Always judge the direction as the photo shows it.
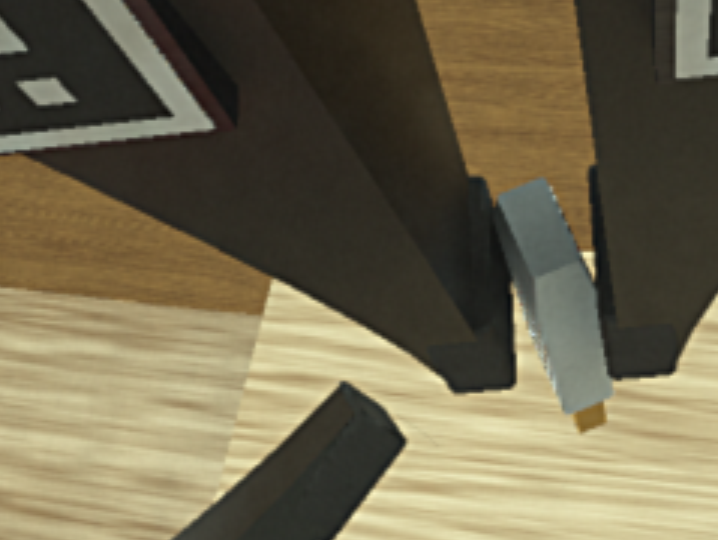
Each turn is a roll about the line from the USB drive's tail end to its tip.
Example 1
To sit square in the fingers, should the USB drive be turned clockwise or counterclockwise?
clockwise
